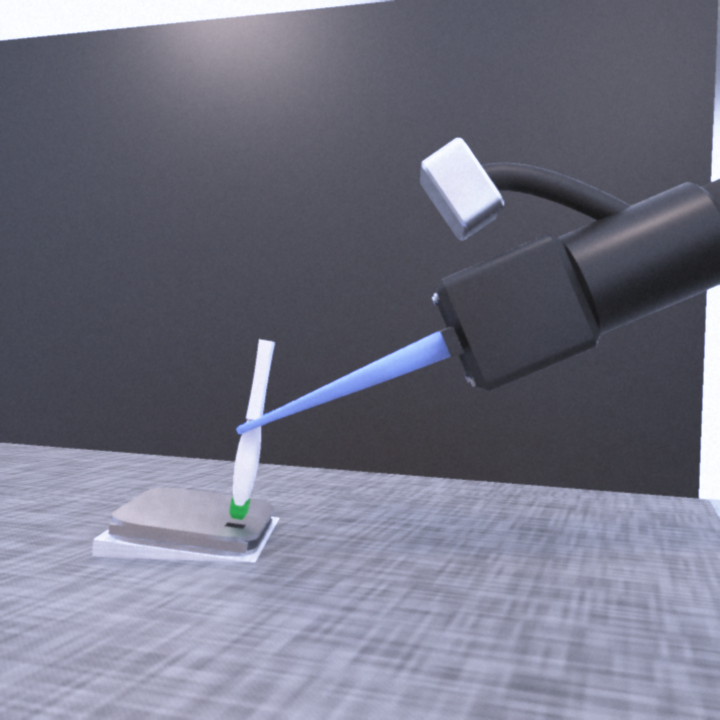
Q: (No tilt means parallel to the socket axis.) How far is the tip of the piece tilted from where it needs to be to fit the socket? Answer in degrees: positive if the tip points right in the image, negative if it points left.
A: -2°

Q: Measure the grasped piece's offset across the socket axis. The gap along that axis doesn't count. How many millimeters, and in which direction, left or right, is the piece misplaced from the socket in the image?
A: 0.8 mm, right

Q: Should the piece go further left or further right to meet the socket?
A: left

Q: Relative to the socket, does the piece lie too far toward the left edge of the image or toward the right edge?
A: It lies too far toward the right edge.
